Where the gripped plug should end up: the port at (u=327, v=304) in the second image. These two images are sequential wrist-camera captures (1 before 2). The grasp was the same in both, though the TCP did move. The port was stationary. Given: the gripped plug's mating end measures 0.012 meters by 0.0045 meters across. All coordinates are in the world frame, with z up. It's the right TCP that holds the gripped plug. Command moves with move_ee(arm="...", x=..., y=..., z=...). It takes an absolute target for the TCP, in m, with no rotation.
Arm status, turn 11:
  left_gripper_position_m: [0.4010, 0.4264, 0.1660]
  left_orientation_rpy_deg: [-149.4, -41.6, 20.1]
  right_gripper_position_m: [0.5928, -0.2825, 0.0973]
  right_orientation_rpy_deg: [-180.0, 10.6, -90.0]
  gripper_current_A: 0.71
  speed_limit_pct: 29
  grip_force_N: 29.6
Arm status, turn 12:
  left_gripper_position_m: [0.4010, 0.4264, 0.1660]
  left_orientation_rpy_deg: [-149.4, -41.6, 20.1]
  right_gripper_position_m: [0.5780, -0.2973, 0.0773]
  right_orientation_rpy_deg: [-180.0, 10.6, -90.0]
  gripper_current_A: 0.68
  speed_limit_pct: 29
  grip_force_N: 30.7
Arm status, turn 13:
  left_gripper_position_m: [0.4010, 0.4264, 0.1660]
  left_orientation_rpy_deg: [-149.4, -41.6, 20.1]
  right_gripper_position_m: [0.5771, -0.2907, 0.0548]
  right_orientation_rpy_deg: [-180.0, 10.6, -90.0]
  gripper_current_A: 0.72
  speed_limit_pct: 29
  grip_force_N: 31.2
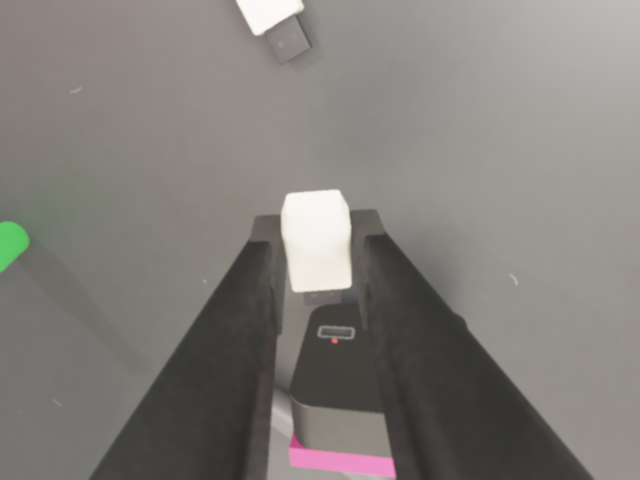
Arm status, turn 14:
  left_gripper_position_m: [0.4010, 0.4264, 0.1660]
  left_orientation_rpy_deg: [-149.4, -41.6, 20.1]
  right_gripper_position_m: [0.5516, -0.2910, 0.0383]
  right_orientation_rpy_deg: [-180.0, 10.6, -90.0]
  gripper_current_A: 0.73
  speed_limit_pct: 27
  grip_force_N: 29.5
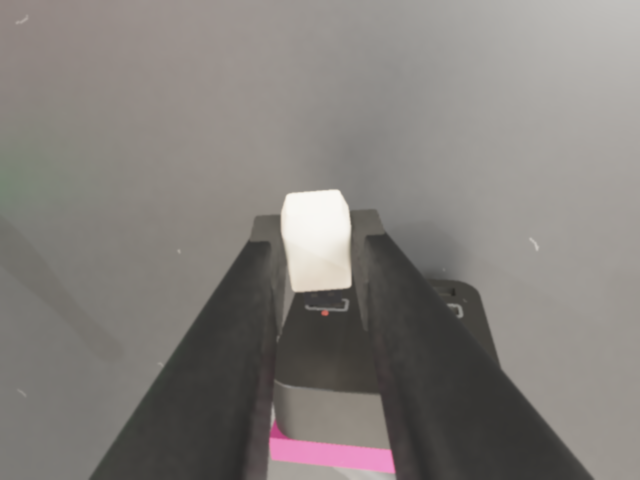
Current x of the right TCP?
0.5516
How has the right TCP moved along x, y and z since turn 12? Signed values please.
[-0.0264, 0.0063, -0.0390]
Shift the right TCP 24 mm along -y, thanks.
move_ee(arm="right", x=0.5516, y=-0.3150, z=0.0383)
